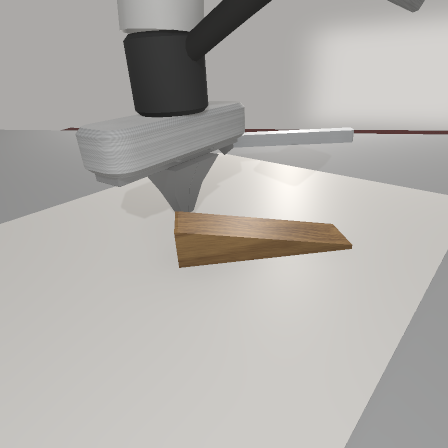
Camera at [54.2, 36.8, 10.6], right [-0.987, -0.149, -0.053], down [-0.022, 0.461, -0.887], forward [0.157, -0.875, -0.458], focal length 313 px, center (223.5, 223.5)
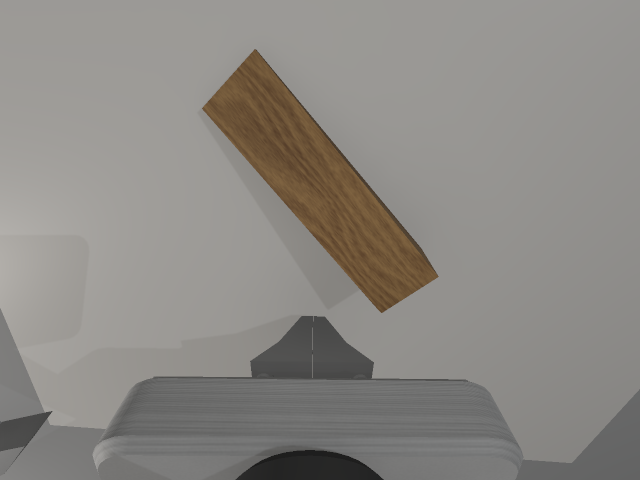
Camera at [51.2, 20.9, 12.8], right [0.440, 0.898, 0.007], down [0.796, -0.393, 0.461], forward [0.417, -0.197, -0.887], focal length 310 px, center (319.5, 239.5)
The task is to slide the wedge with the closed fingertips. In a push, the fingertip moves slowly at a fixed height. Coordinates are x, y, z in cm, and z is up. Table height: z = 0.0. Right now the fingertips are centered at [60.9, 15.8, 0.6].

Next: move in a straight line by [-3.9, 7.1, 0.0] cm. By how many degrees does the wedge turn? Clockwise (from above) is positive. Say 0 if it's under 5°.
-51
